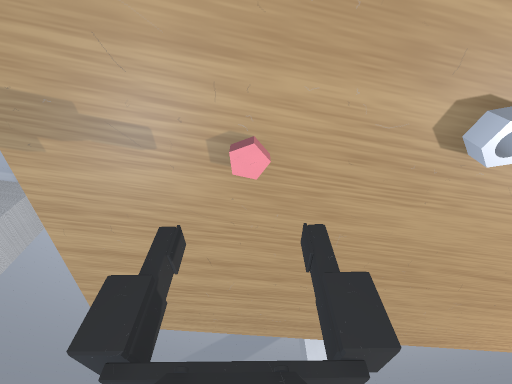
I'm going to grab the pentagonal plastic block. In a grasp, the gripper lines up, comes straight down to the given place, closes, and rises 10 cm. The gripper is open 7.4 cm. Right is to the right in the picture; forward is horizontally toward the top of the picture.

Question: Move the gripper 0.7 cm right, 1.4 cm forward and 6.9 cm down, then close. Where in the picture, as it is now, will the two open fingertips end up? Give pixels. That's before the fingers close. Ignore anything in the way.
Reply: [208, 159] and [299, 157]

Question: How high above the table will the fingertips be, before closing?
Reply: 0.8 cm

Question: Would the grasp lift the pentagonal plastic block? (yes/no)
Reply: yes
